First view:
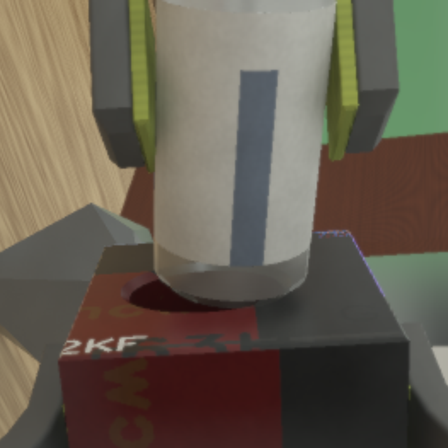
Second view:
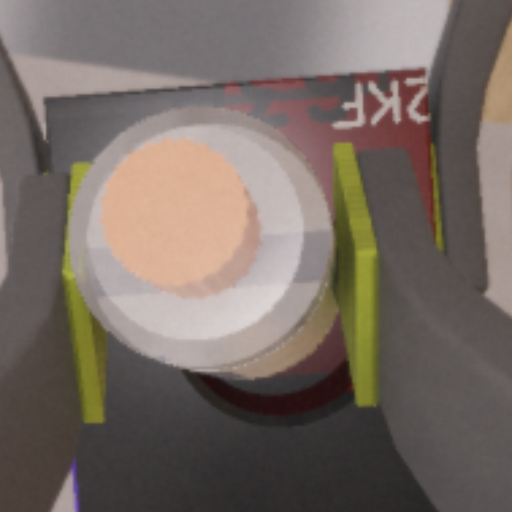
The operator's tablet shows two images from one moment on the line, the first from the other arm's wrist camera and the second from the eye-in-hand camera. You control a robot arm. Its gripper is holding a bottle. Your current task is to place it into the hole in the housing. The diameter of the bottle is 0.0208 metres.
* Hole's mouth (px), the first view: [205, 285]
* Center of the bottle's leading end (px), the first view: [229, 280]
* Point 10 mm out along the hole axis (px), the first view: [201, 214]
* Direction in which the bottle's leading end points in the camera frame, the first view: [-0.02, 0.84, 0.54]
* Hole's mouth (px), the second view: [279, 317]
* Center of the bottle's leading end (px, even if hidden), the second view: [245, 283]
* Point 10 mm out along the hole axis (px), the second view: [283, 324]
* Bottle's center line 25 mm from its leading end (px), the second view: [221, 259]
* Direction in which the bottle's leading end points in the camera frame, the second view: [0.17, 0.07, 0.98]
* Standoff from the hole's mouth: 1.6 mm
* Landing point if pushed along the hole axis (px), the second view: [245, 283]
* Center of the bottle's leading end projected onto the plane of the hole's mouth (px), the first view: [230, 291]
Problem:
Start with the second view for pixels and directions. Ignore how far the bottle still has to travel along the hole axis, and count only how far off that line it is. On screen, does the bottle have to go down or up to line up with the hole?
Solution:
Down
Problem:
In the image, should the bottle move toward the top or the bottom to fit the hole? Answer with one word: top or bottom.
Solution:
bottom
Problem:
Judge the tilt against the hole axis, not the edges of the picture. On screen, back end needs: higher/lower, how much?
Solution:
Lower, 8°
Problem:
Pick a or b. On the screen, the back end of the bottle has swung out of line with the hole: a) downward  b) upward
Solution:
b
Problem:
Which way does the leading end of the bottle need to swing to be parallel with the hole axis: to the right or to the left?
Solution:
Left
